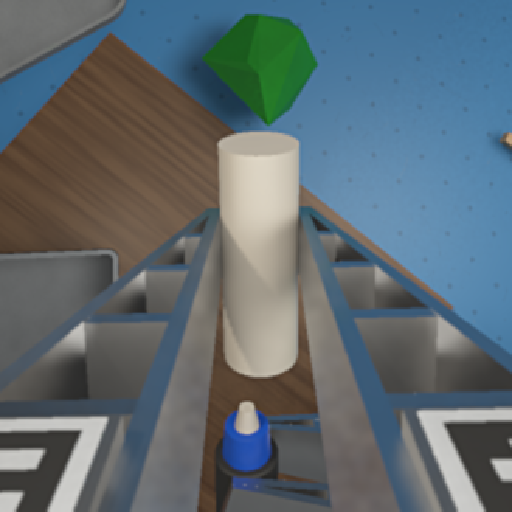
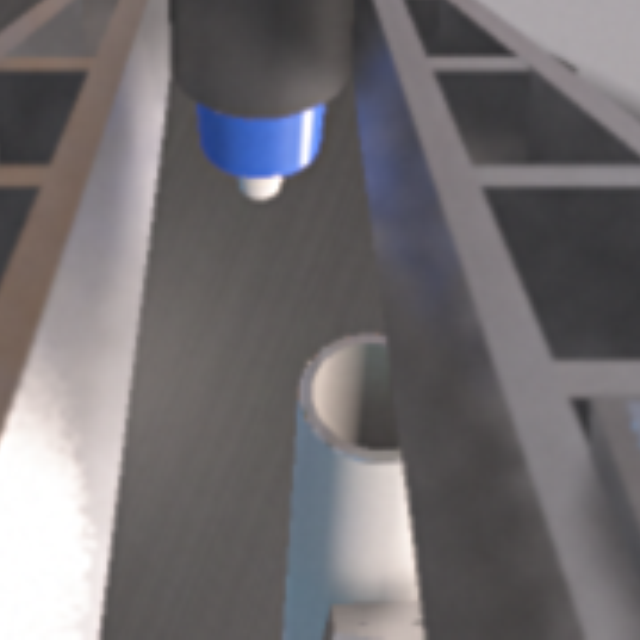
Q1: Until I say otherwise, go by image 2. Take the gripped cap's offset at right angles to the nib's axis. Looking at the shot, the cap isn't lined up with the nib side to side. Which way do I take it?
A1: Left

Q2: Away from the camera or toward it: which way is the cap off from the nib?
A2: toward

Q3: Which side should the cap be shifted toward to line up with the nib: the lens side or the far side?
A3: the far side
